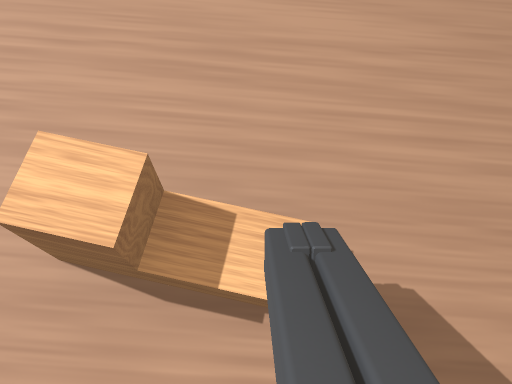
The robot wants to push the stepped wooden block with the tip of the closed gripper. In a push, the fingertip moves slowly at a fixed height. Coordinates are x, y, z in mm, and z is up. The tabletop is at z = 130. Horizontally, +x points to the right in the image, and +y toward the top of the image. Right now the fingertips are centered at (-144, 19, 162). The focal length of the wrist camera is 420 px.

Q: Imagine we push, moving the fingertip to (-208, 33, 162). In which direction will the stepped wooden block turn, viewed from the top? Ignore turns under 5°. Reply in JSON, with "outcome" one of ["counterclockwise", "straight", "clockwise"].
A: {"outcome": "straight"}
